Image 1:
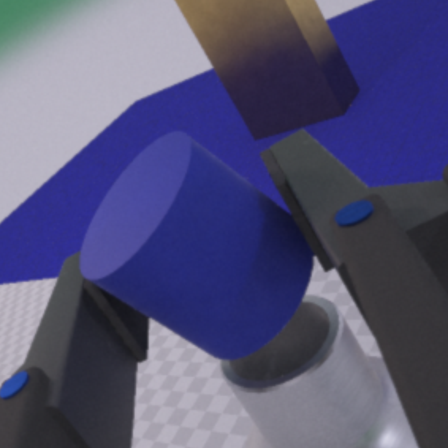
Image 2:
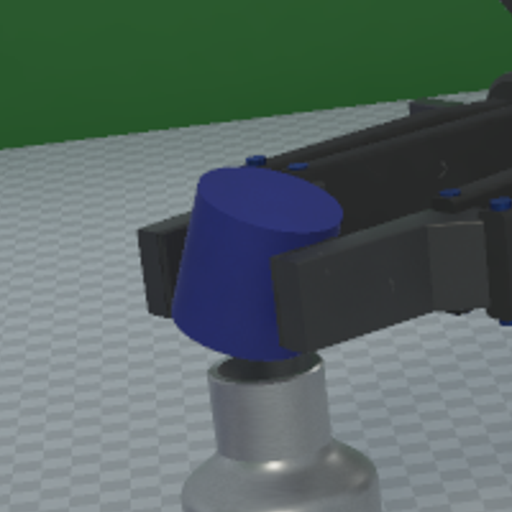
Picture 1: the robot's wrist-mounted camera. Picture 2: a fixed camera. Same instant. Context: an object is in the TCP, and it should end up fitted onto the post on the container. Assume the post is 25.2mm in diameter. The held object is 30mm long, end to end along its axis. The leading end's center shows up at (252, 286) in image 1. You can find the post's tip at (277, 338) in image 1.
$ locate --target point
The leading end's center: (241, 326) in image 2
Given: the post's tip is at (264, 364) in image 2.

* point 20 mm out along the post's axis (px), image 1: (226, 256)
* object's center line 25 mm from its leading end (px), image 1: (152, 216)
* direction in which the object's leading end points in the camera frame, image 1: [0.77, 0.54, 0.32]
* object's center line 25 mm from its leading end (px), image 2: (265, 219)
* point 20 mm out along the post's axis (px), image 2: (253, 274)
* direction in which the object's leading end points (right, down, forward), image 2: [-0.22, 0.80, 0.56]
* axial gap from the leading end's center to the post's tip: 9.7 mm
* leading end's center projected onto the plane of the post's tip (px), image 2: (246, 370)
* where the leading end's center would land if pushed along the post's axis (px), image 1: (275, 323)
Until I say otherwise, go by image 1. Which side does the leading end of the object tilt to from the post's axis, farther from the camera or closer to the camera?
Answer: farther
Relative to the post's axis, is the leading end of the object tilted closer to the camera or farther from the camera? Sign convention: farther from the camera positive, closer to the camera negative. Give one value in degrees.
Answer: 6
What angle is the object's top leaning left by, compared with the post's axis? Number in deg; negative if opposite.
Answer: 20
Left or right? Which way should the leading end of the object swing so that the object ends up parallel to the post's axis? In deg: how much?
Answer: left, 20°
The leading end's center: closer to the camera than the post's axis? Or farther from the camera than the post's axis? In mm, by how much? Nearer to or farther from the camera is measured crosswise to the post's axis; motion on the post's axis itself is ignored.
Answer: farther, 4.4 mm
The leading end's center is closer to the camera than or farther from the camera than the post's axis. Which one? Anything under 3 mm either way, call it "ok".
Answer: farther
